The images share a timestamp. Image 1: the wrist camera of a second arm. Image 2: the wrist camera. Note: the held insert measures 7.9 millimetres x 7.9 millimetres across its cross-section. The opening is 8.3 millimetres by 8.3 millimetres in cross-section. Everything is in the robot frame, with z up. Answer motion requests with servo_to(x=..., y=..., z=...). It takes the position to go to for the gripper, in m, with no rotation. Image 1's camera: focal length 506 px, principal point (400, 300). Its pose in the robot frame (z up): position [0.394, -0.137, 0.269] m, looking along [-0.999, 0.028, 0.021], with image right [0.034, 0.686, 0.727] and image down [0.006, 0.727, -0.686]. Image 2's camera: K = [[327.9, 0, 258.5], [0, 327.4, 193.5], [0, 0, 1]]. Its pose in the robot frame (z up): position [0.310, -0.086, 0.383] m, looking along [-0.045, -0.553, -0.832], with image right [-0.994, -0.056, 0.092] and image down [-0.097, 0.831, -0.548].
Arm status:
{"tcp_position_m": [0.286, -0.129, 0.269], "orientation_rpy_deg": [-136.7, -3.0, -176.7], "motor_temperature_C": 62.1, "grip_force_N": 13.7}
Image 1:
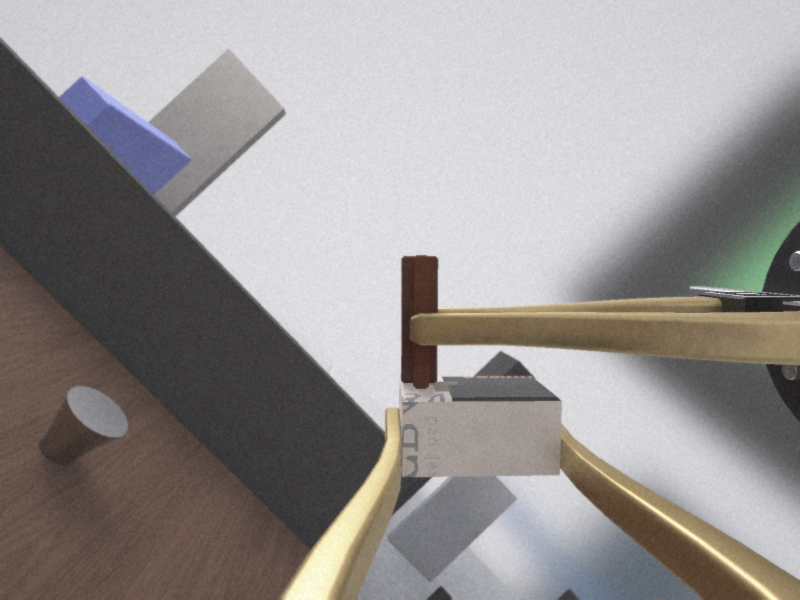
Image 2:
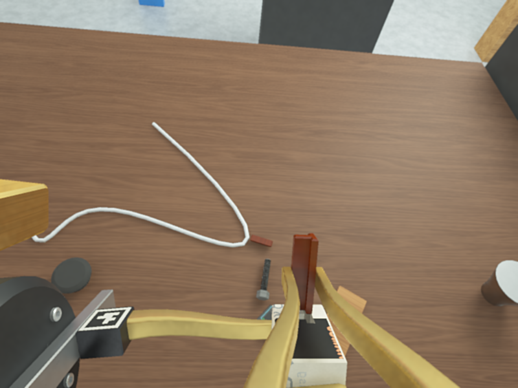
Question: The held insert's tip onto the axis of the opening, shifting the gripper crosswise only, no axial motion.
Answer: servo_to(x=0.286, y=-0.126, z=0.272)
